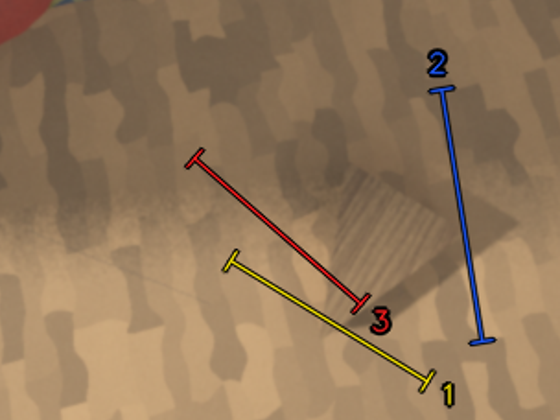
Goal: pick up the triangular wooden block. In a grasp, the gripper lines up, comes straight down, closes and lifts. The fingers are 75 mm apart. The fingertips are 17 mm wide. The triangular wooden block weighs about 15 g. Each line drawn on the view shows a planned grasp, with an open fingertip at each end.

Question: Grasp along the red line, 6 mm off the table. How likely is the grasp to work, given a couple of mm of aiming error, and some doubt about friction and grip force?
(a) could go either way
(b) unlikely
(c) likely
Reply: b
